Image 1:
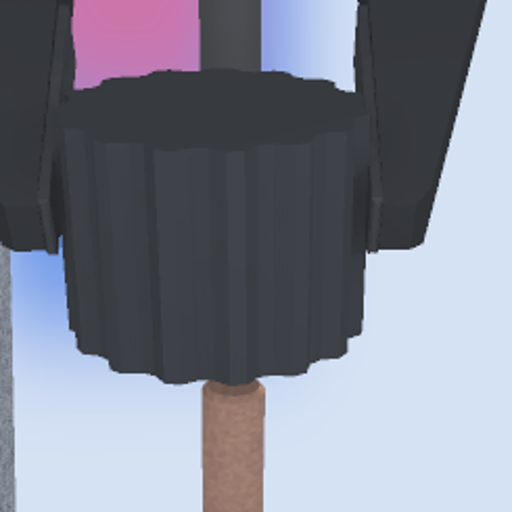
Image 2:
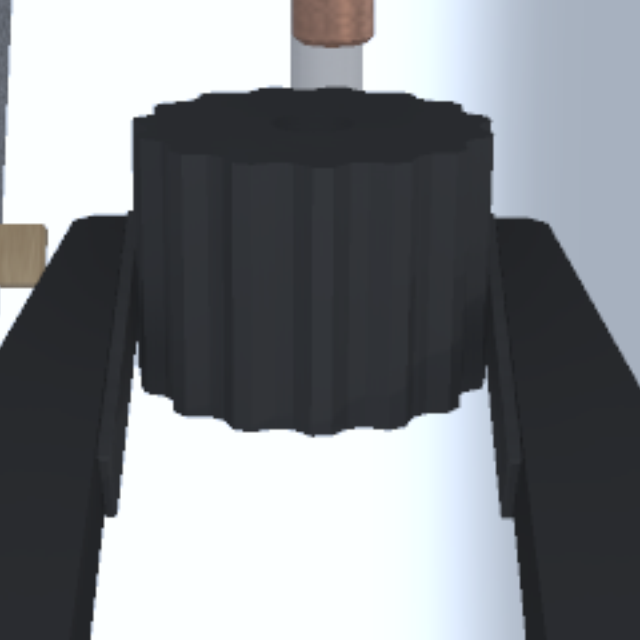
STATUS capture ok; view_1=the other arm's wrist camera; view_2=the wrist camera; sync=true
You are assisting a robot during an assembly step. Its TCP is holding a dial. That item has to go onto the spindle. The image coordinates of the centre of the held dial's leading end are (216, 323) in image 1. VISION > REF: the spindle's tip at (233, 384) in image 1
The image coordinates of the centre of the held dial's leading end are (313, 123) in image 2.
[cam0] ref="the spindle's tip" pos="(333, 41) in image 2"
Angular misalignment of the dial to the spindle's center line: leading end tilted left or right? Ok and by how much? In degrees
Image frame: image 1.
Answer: right, 1 degree
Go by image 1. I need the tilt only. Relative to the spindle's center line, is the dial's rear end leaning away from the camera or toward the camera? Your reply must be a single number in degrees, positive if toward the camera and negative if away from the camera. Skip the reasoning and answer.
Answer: 0
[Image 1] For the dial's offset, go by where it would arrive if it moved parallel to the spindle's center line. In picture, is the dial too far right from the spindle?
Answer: No
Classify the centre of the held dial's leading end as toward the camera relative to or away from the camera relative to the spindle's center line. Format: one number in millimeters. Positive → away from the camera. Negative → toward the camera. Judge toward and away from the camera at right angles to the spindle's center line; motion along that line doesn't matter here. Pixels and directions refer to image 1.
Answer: 0.3
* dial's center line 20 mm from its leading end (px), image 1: (212, 134)
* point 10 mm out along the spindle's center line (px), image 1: (234, 298)
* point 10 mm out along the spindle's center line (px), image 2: (334, 154)
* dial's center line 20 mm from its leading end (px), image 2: (311, 339)
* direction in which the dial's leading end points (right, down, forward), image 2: [0.01, -0.96, -0.30]
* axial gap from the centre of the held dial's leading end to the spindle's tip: 7.1 mm
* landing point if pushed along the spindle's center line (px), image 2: (311, 42)
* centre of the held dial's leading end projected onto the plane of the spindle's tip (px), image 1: (216, 383)
